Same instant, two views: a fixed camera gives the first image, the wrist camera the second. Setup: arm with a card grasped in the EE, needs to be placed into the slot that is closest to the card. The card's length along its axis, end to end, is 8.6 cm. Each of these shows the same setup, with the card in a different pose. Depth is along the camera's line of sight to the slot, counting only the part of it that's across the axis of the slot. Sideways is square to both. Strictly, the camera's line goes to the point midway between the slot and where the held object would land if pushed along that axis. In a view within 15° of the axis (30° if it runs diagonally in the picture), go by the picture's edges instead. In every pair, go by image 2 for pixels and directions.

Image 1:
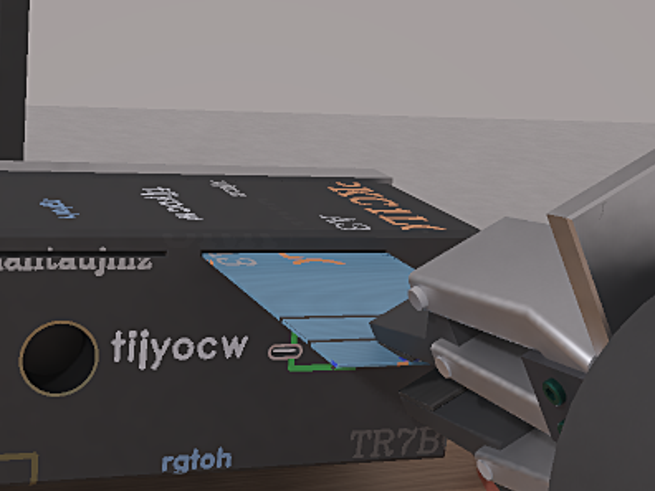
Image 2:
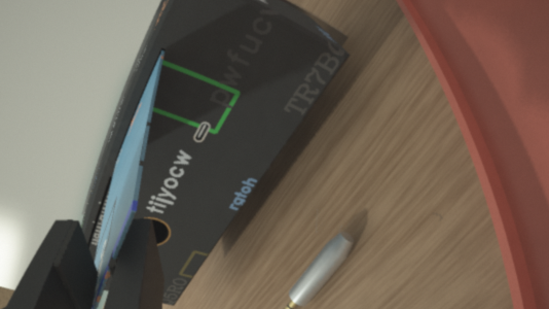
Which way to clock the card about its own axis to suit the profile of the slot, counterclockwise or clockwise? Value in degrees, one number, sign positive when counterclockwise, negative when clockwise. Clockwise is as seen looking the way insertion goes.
0
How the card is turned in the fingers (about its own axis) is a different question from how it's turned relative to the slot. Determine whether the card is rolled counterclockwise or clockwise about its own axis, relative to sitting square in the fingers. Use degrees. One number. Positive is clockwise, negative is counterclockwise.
29
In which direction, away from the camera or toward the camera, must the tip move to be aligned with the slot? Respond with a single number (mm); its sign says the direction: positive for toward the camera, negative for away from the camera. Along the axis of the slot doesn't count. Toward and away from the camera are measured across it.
0
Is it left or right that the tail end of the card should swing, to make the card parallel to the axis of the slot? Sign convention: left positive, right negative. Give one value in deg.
0
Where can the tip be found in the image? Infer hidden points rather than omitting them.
(137, 110)
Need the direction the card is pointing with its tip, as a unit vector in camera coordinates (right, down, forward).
[-0.10, -0.73, 0.68]

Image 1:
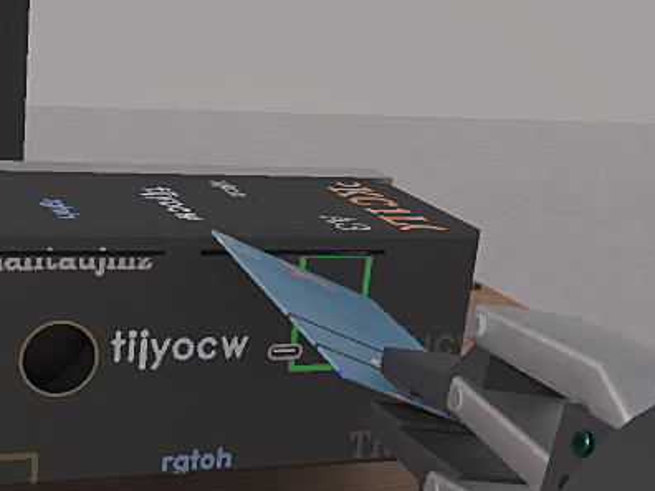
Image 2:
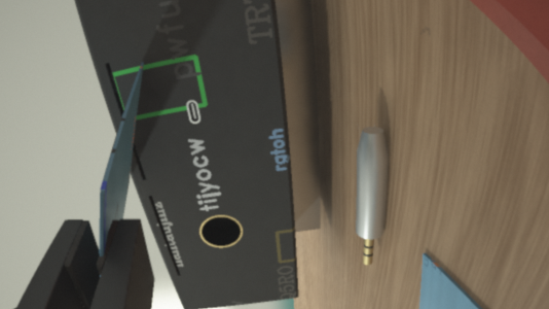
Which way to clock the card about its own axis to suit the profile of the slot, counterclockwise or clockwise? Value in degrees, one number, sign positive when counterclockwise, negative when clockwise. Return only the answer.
22
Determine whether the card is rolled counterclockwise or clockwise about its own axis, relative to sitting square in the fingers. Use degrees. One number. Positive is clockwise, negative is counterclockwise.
14
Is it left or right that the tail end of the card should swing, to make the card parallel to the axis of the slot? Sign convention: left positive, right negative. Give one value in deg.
4
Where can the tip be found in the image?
(134, 126)
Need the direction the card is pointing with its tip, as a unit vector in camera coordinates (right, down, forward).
[-0.14, -0.66, 0.74]
